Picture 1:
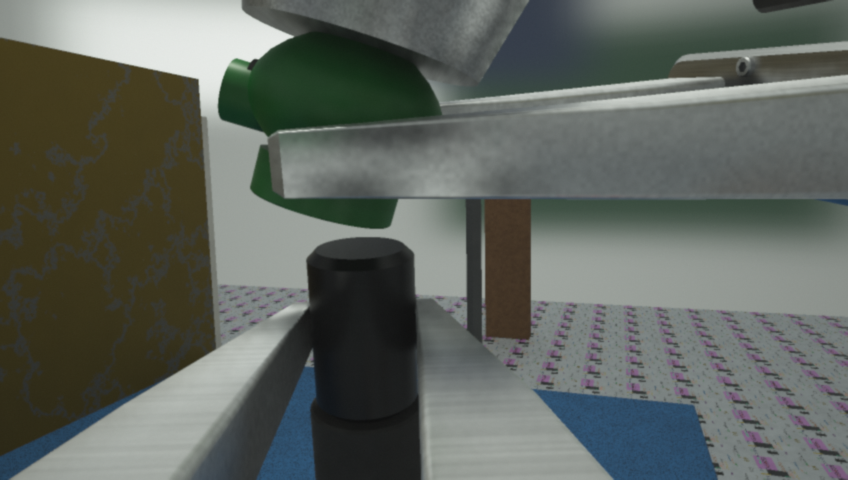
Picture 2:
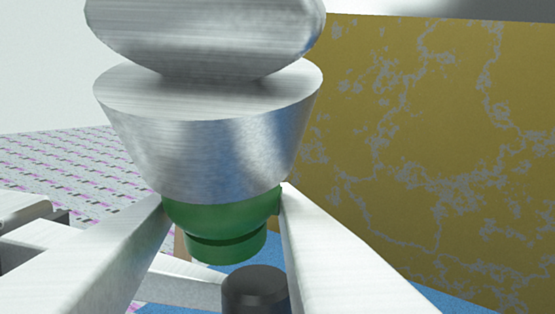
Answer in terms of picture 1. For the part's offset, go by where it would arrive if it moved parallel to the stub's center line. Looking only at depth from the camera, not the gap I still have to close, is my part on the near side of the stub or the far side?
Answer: It's on the near side.
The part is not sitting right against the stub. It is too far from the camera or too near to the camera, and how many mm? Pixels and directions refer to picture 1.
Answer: Too near to the camera, by 11.2 mm.
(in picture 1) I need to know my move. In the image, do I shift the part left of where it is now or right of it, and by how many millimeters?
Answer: Right of it, 7.3 mm
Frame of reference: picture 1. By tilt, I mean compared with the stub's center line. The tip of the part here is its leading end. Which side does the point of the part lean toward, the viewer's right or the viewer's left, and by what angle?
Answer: The viewer's left, 18°
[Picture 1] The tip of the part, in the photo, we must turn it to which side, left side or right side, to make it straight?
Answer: right
